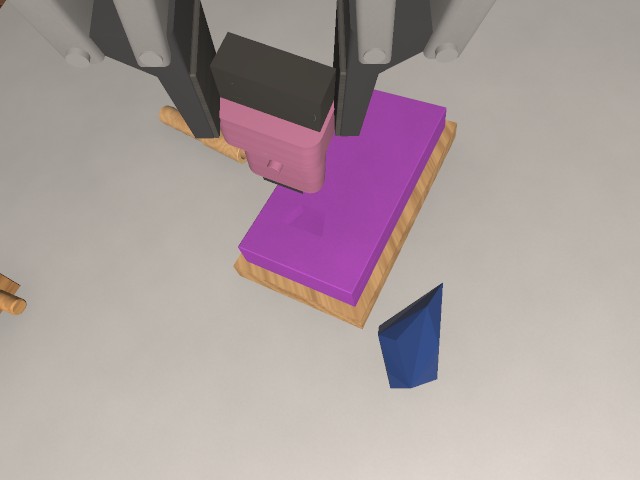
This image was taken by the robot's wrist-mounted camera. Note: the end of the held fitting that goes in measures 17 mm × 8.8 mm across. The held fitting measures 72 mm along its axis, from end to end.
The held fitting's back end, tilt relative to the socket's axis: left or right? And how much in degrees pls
right, 5°

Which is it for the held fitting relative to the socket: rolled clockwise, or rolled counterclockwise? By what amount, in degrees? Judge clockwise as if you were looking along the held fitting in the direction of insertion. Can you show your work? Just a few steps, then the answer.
Across its bottom, its midline runs from (269, 171) to (305, 184)
Matched to the socket, that would run from (270, 170) to (304, 186)
So it's rolled about 5° counterclockwise
So: counterclockwise, 5°

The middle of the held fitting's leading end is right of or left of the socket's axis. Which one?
left

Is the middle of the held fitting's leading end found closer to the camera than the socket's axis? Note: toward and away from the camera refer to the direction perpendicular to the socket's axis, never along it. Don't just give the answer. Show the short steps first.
Bottom at (287, 177), socket at (306, 218)
Gap along the axis ≈ 10.3 mm
Pushed straight in, it lands at (292, 192)
Its miss has a component of 29.2 px farther from the camera
Scale that way ≈ 1.99 px/mm
Offset = 29.2 / 1.99 = 14.7 mm
So: no

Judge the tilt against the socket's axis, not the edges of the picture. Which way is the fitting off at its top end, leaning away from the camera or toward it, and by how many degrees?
Toward the camera, 15°

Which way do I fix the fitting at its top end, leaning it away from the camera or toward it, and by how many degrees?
Away from the camera, 15°

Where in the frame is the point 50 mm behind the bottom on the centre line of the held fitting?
(278, 111)

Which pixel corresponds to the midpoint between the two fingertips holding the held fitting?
(277, 104)

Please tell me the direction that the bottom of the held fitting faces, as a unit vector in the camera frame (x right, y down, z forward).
[-0.01, 0.28, 0.96]

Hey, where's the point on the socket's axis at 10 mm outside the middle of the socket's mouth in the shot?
(302, 205)

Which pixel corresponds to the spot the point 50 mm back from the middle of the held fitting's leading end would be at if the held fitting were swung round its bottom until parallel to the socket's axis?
(253, 83)

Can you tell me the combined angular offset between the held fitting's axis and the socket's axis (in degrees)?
16°
